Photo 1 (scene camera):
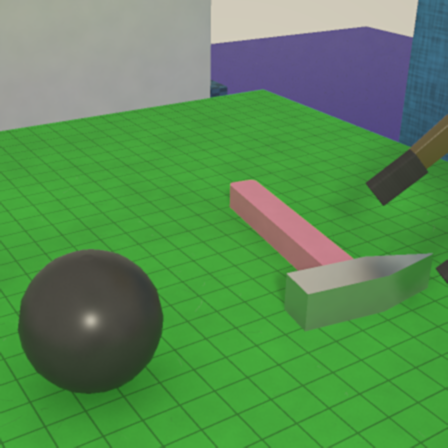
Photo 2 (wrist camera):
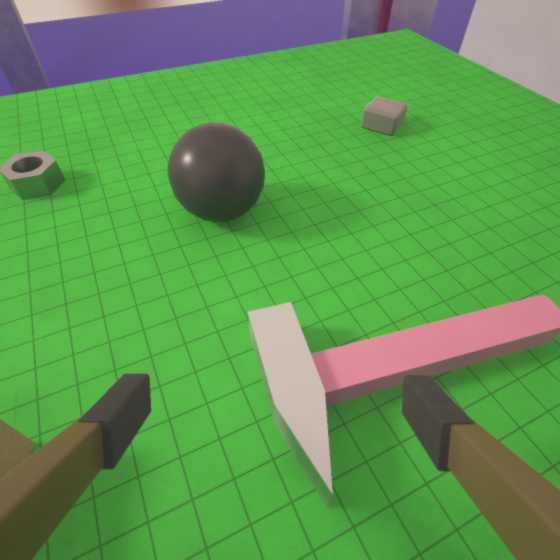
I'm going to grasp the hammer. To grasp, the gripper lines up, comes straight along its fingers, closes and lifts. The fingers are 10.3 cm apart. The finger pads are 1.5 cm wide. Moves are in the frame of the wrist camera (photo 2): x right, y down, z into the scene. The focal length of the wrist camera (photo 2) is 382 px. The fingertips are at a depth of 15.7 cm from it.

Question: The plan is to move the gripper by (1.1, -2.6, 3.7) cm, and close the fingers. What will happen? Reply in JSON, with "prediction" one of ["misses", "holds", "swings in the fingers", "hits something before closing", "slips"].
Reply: {"prediction": "misses"}
